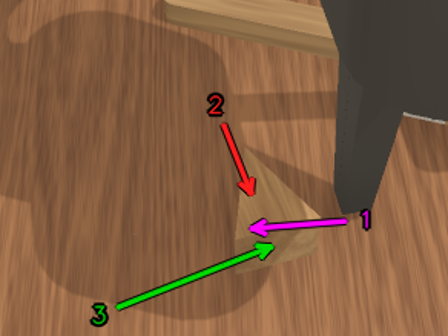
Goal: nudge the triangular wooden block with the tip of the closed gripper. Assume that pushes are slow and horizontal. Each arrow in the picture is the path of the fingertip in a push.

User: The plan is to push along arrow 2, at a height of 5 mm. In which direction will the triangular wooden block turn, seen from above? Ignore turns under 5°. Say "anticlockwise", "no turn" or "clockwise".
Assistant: no turn

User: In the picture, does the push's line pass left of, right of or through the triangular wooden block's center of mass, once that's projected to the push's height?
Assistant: Through it

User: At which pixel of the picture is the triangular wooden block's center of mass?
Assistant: [266, 218]

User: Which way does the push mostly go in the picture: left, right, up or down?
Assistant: down
